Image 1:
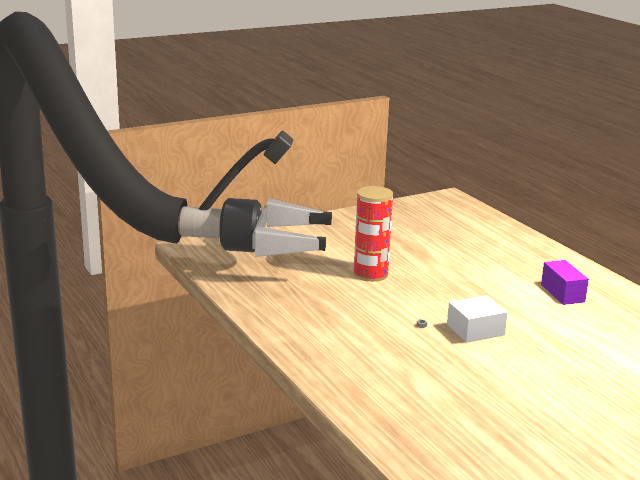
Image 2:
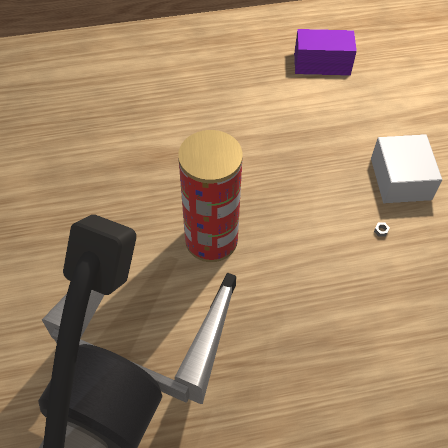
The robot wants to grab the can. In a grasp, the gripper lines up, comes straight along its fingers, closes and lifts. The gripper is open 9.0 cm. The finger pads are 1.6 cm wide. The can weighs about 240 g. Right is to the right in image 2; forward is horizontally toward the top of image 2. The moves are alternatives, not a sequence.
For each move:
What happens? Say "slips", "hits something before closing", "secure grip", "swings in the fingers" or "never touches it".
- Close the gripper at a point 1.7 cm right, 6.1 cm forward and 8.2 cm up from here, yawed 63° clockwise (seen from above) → never touches it
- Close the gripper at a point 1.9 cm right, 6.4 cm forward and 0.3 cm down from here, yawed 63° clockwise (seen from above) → secure grip
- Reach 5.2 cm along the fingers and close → slips
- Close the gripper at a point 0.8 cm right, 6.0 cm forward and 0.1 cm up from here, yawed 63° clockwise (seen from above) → slips
